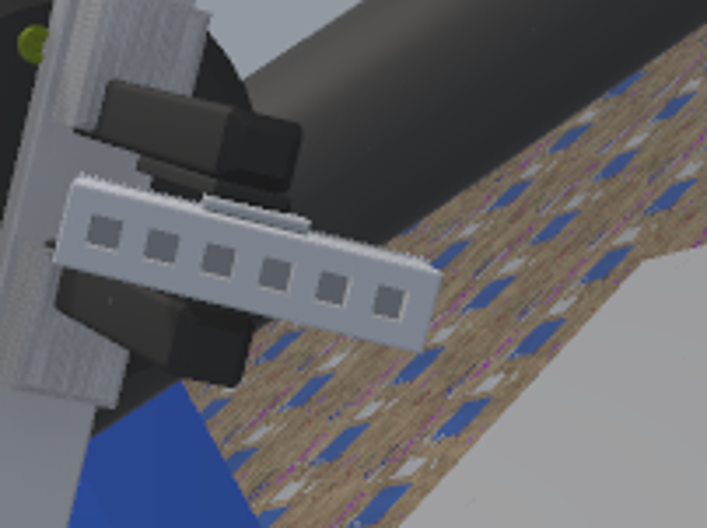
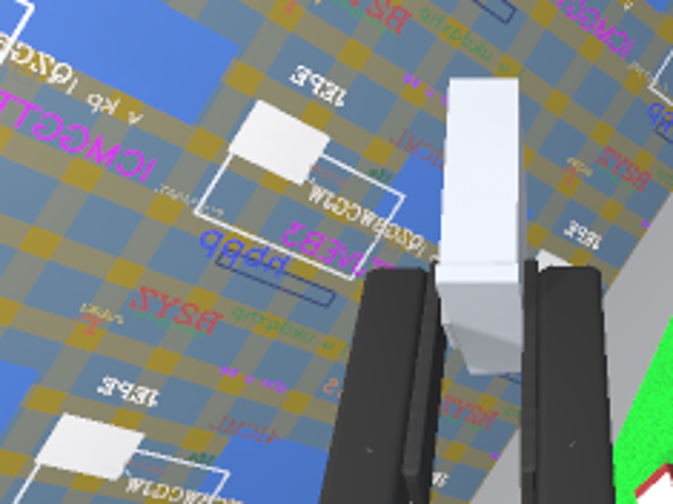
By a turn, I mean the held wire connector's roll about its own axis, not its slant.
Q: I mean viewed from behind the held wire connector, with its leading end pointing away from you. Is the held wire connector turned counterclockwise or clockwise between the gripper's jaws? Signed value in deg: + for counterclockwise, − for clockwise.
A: 0

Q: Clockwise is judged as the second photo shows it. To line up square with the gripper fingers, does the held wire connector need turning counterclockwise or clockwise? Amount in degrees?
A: 0°
